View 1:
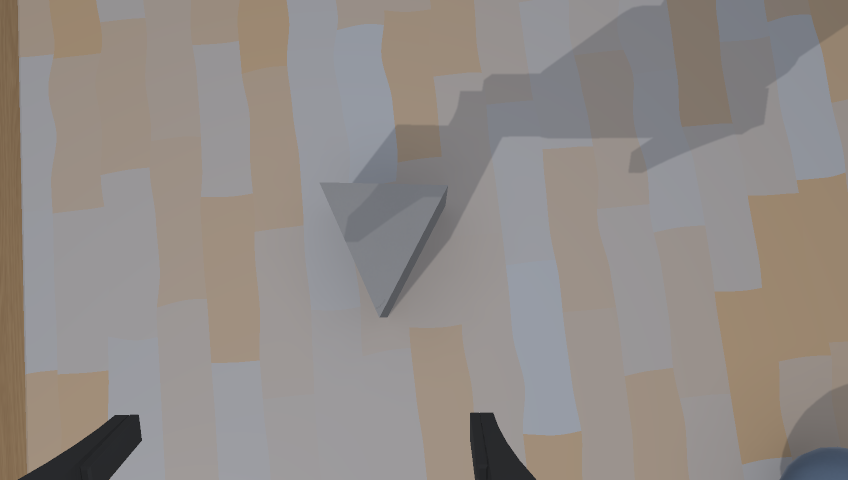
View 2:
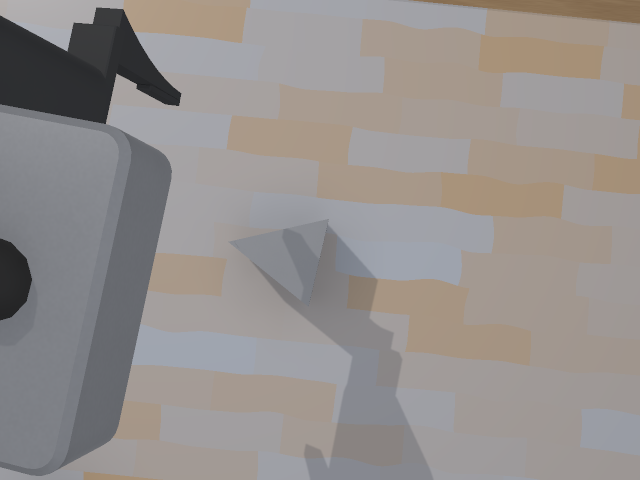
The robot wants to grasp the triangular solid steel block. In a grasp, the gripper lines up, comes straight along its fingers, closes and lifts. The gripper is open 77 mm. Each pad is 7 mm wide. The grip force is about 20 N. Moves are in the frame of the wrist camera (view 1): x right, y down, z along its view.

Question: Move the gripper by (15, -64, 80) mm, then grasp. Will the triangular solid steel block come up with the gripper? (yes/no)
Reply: yes

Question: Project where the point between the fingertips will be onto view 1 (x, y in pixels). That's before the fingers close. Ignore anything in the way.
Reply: (389, 184)
